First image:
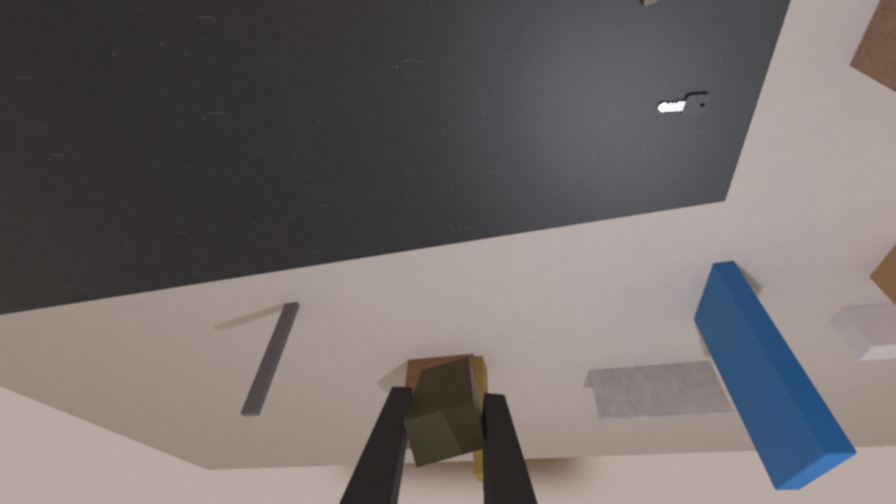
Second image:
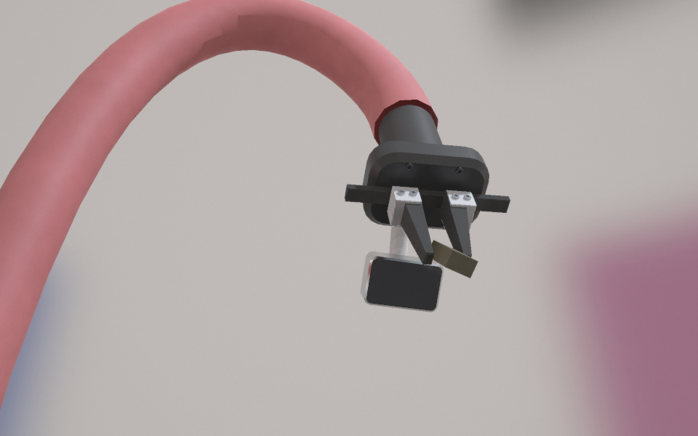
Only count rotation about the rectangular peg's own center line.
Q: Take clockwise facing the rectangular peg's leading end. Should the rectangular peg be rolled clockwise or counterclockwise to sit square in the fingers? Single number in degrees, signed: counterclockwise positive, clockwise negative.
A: 19.8
